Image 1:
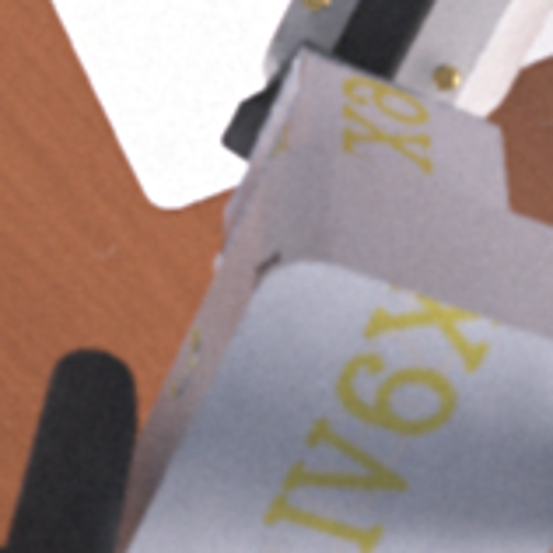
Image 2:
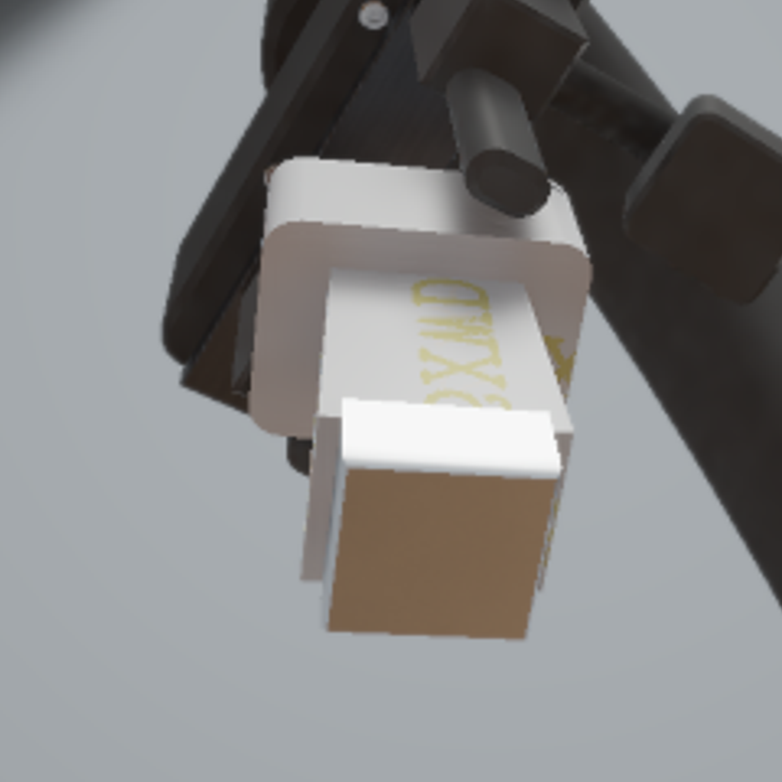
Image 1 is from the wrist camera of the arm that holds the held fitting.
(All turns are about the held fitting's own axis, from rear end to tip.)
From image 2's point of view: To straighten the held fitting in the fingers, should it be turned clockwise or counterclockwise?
clockwise
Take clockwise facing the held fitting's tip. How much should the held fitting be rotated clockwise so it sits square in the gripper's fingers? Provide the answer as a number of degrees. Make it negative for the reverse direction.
23.4
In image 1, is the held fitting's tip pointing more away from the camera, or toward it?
away
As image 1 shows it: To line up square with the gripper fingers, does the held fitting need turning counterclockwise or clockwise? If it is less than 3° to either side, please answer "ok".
counterclockwise
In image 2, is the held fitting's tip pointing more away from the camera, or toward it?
toward
